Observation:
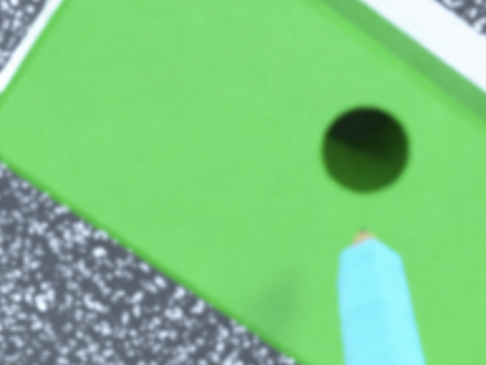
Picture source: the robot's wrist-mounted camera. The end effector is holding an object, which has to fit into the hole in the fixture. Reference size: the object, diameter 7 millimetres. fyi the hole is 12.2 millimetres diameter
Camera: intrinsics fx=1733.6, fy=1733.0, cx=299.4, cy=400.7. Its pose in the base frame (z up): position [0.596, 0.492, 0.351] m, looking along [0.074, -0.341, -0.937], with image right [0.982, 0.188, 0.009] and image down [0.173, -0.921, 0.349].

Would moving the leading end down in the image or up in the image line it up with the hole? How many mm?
0.4 mm up
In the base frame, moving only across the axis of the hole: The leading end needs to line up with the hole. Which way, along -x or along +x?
+x
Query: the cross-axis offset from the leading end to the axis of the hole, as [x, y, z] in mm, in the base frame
[2.1, 0.8, 0.0]
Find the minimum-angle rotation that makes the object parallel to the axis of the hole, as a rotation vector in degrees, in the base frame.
[0, 0, 0]
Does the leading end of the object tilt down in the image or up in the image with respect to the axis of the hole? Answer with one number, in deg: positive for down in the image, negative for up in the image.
0
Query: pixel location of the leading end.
(362, 232)
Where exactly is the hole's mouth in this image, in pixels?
(365, 151)
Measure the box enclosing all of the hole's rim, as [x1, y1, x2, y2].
[321, 107, 409, 194]
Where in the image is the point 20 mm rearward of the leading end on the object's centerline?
(370, 281)
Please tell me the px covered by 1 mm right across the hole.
7.3
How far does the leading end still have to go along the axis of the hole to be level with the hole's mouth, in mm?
Hard to tell when looking along the axis: roughly 32 to 57 mm. A look from the side would settle it.
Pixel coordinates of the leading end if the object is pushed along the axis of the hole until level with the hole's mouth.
(349, 153)
